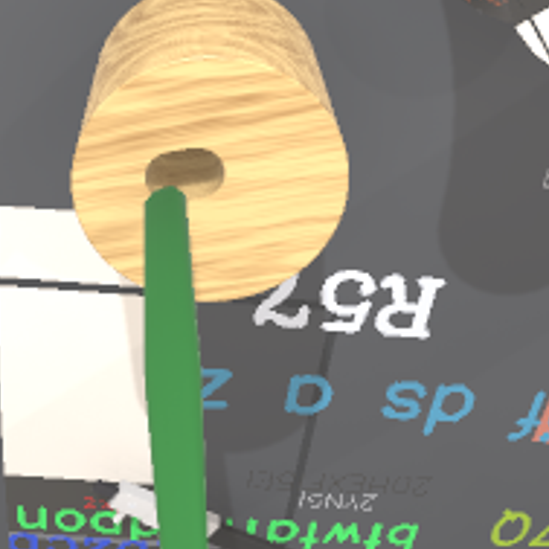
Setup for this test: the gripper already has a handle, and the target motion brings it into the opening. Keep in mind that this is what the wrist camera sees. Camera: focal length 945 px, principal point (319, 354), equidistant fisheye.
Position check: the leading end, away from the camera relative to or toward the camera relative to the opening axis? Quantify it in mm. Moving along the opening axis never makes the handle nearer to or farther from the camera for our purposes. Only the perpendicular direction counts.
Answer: 2 mm away

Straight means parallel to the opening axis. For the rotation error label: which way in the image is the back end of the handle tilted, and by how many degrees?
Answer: Right, 2°

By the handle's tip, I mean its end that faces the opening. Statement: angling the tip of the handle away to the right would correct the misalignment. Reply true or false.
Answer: true

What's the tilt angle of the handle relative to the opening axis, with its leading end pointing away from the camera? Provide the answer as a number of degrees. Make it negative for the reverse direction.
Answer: 0

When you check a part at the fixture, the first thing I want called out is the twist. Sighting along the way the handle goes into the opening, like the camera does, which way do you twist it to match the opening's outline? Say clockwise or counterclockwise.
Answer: clockwise
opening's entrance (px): (184, 175)
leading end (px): (164, 193)
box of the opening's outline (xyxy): [145, 147, 224, 202]
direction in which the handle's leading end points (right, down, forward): [-0.16, -0.61, 0.78]
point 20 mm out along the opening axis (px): (184, 224)
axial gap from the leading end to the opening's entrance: 3 mm
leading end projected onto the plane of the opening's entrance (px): (164, 185)
